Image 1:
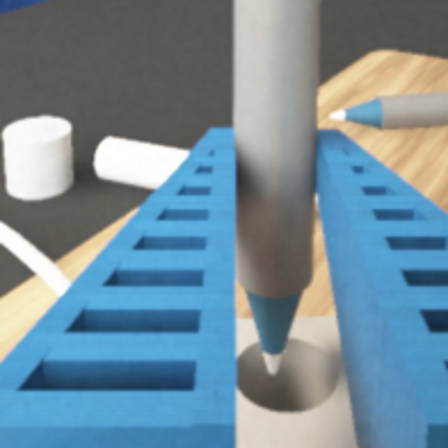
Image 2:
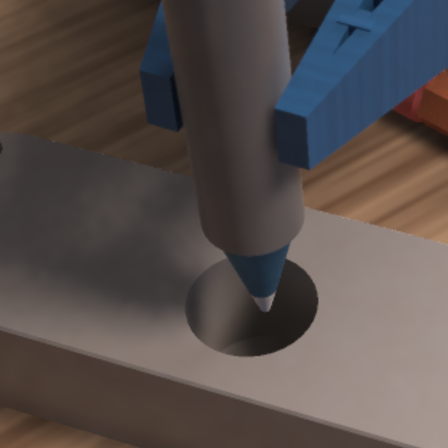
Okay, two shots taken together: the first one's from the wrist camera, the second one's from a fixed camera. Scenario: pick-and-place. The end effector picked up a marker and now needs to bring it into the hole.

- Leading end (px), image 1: [272, 371]
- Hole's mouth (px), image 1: [285, 372]
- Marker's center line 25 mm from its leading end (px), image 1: [274, 249]
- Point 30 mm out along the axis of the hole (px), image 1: [287, 225]
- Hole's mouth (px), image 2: [251, 303]
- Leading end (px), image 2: [265, 308]
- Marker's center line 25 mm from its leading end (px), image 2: [249, 193]
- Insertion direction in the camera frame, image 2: [0.00, 0.63, 0.78]
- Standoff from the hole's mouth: 0 mm
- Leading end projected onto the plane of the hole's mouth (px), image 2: [265, 308]
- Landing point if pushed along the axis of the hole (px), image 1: [272, 371]
